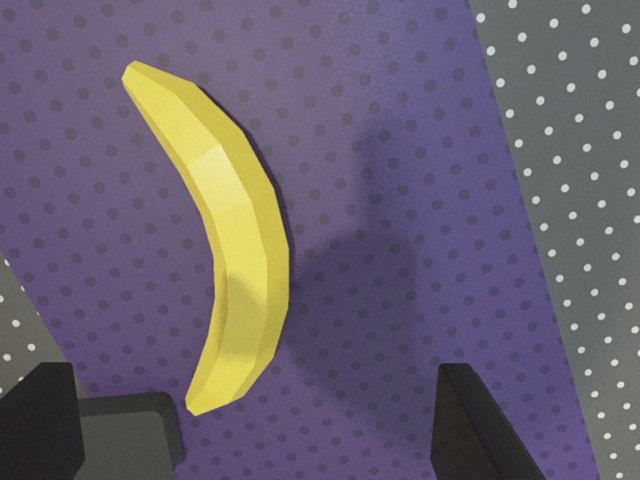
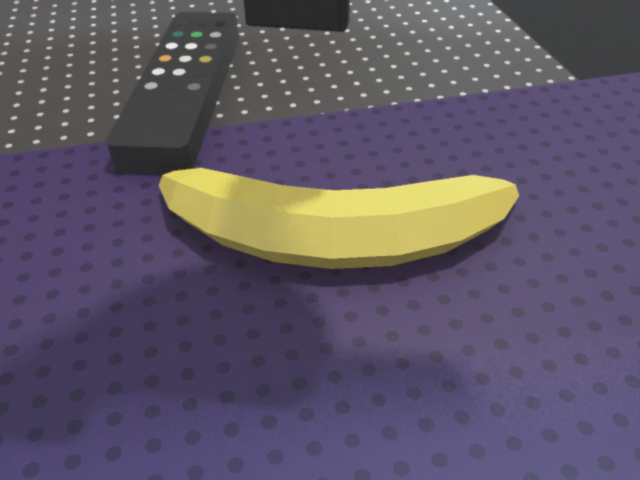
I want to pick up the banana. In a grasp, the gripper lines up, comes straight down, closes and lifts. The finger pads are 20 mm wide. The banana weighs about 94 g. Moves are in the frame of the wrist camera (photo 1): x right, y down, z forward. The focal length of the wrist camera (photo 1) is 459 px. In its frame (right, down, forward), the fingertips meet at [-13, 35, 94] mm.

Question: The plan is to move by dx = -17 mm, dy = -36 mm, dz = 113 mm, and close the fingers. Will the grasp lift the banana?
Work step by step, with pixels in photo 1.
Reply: Open fingertips: [174, 236] and [334, 238]
Their height above the table: 10 mm
Way in: clear.
The fingers overlap it by 19 mm from their tips.
Width at the pads: 36 mm
Once gripped, the pads press on it about 5° from head-on.
Weight: about 94 g
Center of mass: [229, 254], 10 mm horizontally from the middle of where it's gripped
The pads can hold that.
Answer: Yes

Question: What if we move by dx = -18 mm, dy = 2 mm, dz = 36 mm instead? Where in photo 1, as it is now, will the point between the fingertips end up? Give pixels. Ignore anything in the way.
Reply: [212, 371]

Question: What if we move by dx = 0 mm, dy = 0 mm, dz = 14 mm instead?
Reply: [266, 390]
